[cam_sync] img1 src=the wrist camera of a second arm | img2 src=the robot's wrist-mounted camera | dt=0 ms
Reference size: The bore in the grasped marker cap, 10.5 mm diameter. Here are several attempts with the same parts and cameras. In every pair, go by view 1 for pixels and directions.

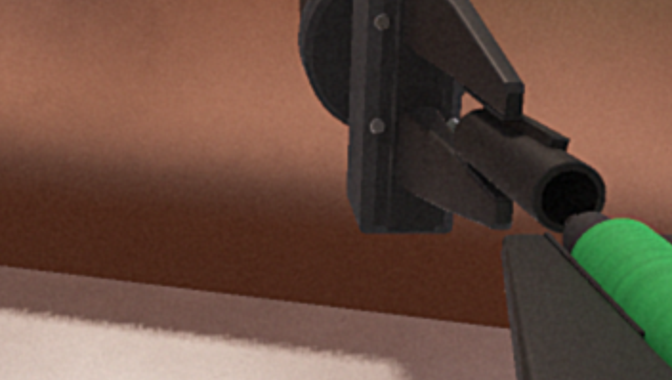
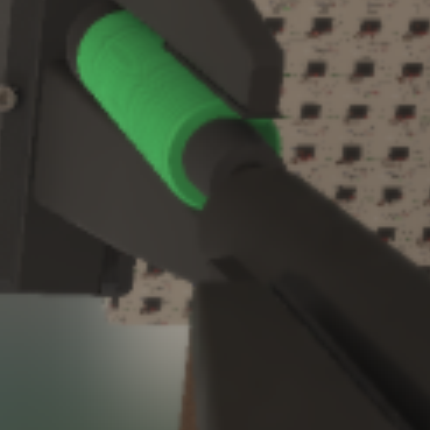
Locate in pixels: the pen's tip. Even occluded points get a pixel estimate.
(574, 223)
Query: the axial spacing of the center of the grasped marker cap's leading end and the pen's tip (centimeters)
0.60 cm

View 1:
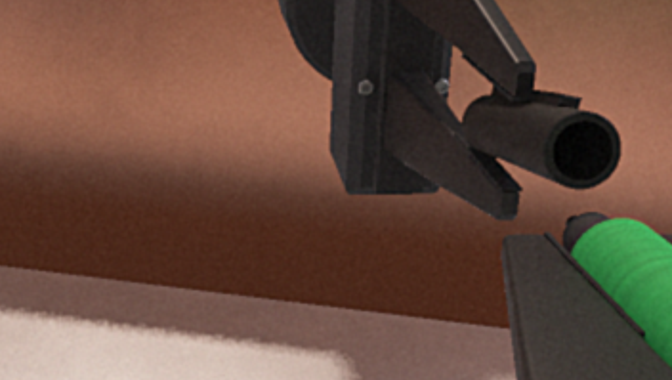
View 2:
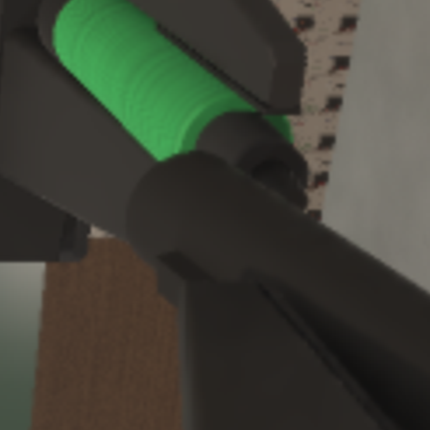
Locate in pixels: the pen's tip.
(574, 223)
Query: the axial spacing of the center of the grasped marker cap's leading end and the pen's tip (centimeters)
0.11 cm

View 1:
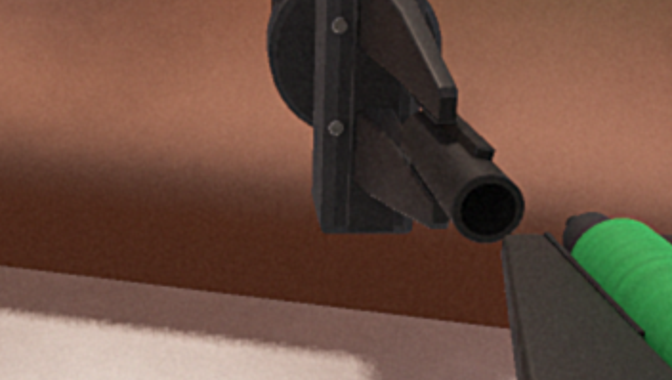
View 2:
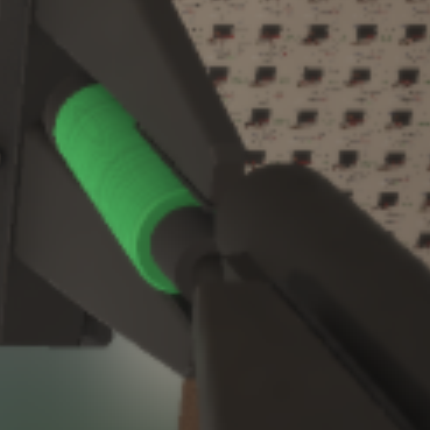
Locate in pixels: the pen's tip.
(574, 223)
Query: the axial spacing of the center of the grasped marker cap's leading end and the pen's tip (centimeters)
1.01 cm

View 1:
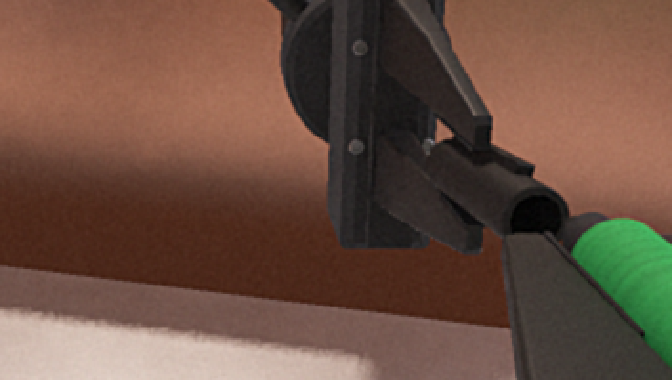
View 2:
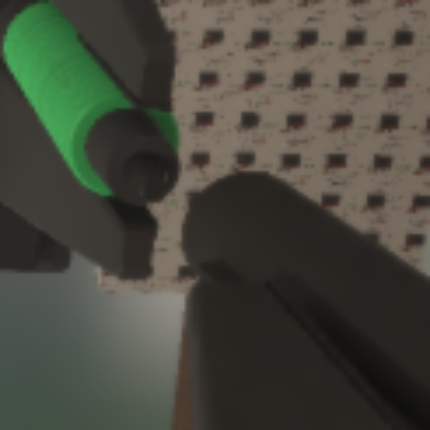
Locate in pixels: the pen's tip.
(574, 223)
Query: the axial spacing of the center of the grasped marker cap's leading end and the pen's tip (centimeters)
1.65 cm

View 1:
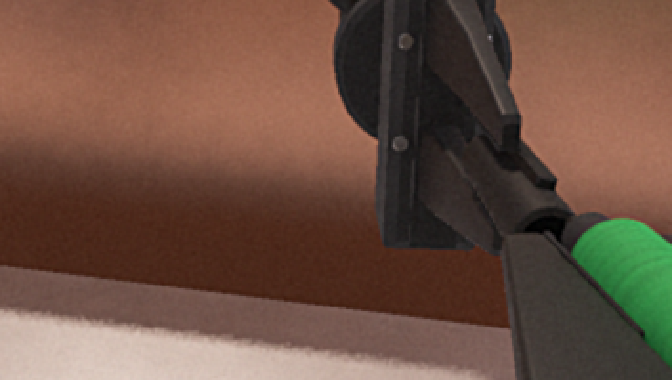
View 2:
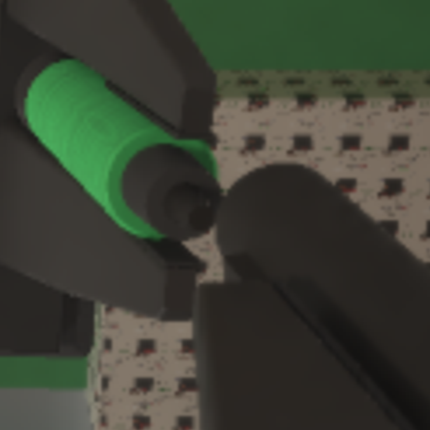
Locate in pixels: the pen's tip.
(574, 223)
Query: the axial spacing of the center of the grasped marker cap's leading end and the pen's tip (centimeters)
0.70 cm
